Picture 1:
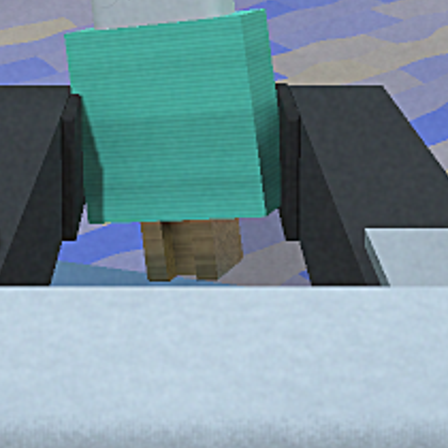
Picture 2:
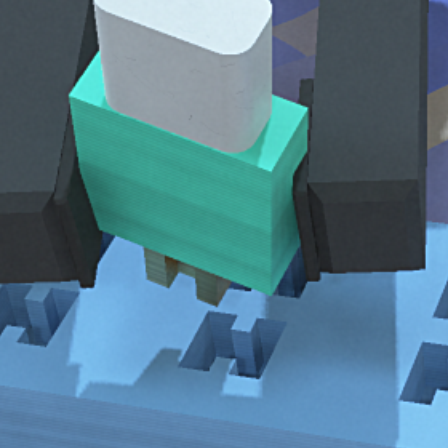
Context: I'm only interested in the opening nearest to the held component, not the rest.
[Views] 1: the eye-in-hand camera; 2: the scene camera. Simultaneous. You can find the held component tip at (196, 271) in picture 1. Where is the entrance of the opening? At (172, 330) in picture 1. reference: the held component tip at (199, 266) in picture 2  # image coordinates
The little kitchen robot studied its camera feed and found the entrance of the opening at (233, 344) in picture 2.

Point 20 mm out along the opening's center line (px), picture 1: (172, 179)
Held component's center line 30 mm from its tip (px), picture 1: (163, 16)
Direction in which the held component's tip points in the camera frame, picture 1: [0.13, 0.99, 0.01]
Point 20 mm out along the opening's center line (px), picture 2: (209, 207)
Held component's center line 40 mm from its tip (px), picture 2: (184, 30)
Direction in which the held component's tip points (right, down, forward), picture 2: [-0.09, 0.53, 0.85]
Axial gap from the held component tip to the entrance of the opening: 9.6 mm
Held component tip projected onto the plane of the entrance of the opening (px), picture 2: (210, 329)
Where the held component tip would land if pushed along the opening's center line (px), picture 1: (196, 343)

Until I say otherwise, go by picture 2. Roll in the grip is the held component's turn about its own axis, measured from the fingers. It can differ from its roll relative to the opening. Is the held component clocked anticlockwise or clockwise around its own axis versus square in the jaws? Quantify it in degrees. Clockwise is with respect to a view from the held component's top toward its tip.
Clockwise, 22.2°

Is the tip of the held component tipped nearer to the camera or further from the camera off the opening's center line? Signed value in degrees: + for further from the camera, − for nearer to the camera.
17.4

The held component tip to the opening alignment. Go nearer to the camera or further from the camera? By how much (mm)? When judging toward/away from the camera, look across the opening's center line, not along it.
Nearer, 3.2 mm

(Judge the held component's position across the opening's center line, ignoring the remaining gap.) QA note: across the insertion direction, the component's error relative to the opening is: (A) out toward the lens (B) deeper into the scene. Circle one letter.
B

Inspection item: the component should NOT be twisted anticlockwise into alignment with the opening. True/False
False

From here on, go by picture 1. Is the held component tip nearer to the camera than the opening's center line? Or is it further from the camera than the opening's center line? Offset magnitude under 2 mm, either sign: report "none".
Nearer

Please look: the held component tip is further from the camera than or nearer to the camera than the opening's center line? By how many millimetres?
Nearer, 2.7 mm
